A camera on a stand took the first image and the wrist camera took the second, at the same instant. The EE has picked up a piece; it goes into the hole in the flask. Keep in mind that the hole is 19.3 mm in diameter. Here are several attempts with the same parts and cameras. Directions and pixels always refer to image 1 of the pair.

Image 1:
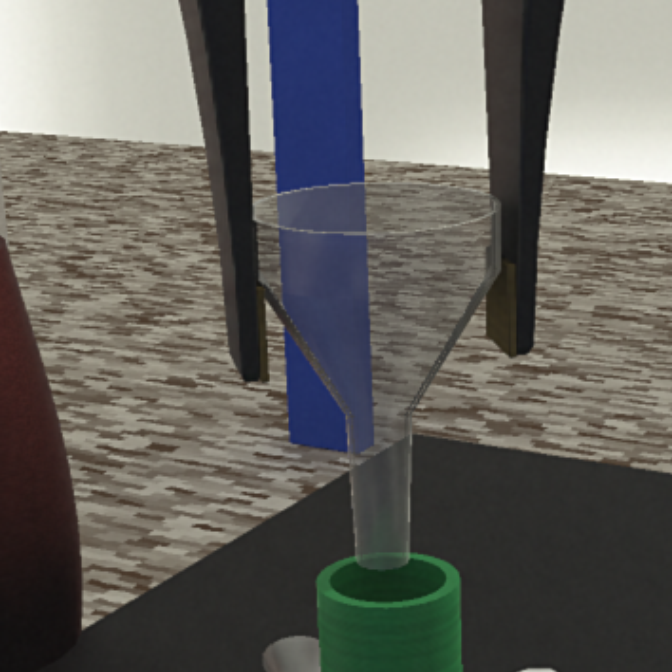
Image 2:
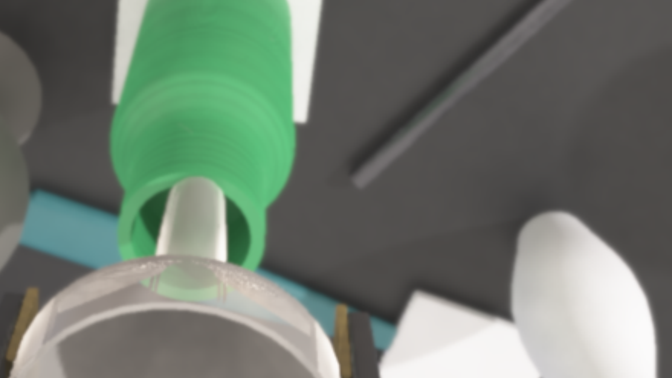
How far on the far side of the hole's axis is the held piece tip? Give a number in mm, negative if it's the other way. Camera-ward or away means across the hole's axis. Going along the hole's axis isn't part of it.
7.0
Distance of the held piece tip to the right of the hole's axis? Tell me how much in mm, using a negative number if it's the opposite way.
-0.8

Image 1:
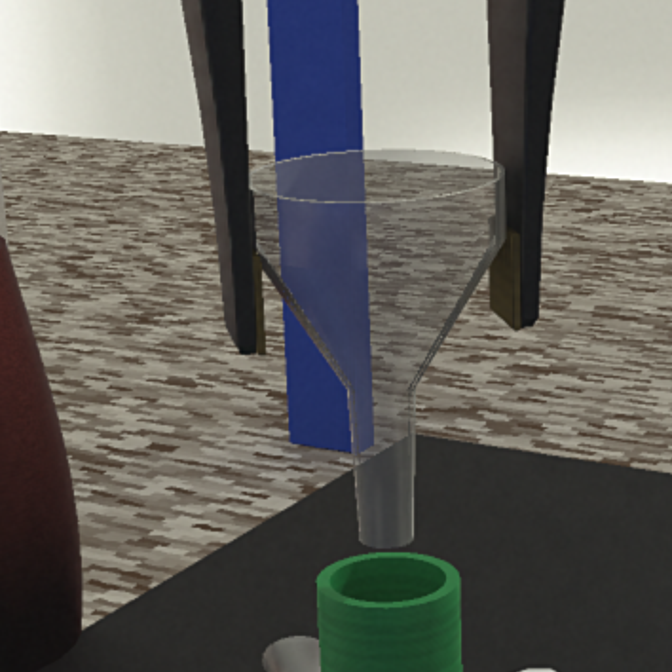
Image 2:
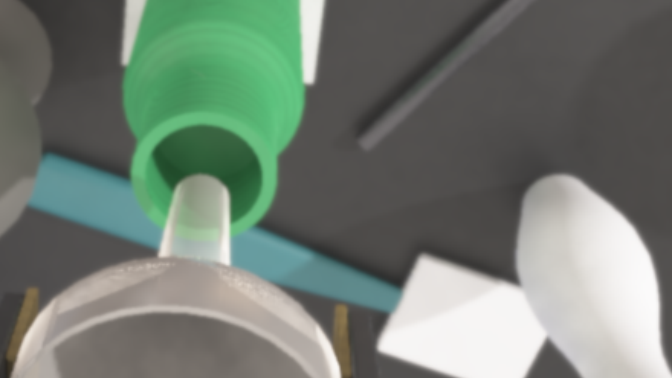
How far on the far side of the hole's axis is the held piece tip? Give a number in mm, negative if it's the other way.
0.0
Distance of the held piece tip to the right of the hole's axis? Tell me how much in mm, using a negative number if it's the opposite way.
0.0

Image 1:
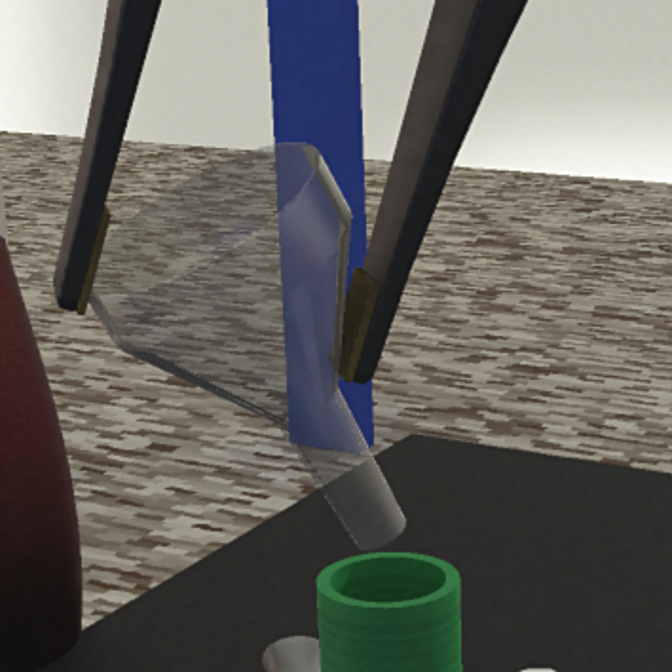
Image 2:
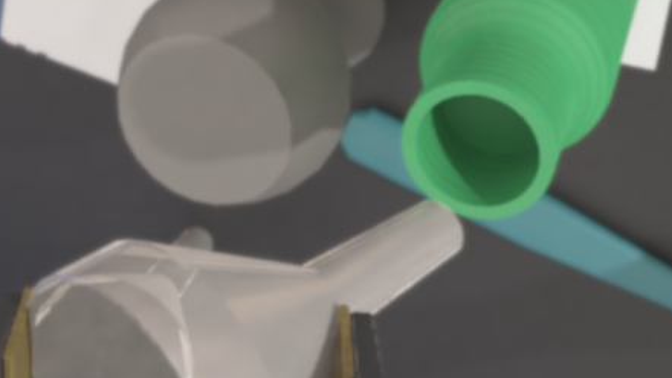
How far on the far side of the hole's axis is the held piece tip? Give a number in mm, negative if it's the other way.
-7.9
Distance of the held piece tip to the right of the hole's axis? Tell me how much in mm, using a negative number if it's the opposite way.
-0.8

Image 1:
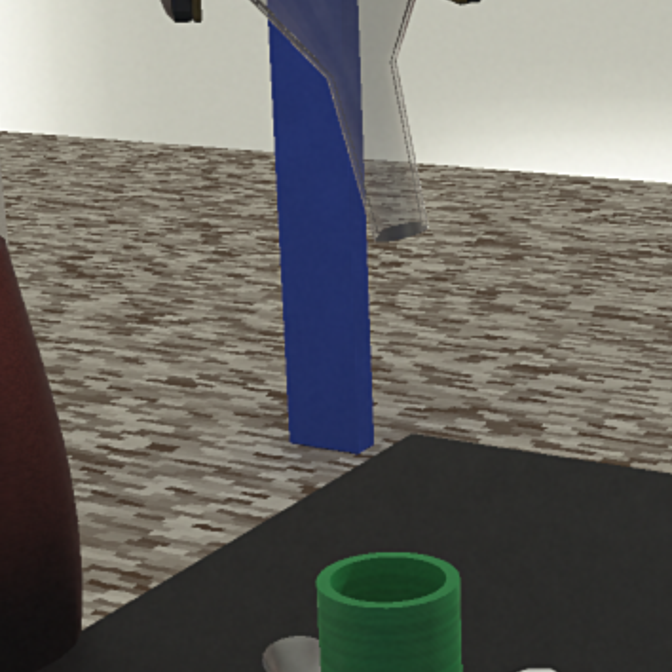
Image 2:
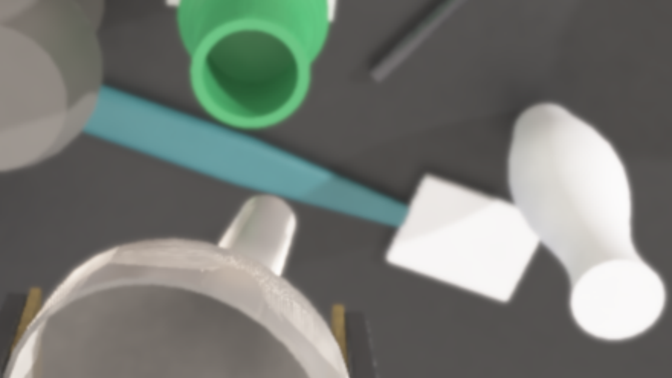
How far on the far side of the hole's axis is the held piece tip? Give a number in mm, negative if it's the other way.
0.8
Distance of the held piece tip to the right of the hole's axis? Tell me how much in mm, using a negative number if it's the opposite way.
3.9

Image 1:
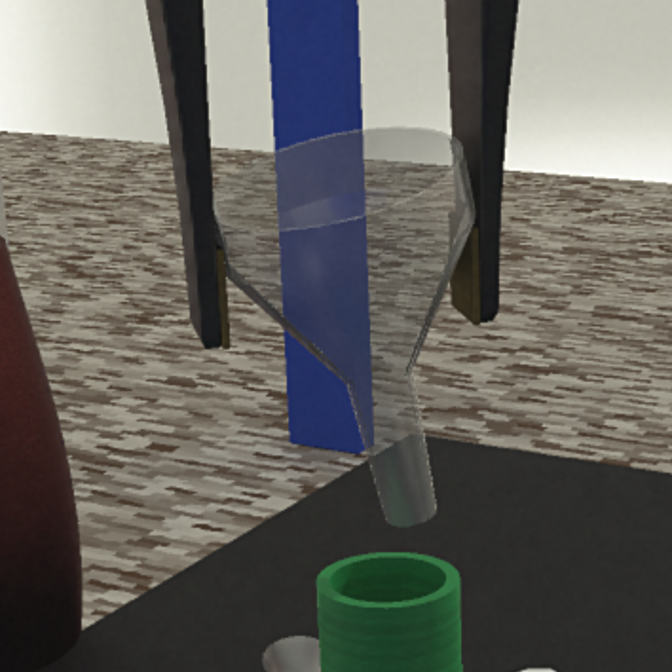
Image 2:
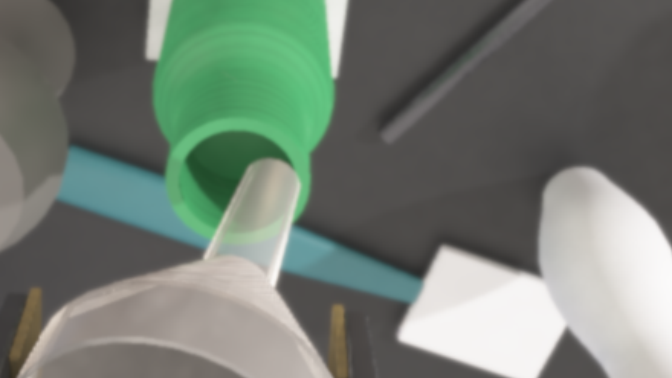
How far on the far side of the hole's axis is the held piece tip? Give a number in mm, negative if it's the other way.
6.5
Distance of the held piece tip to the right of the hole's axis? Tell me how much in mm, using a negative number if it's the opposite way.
4.1
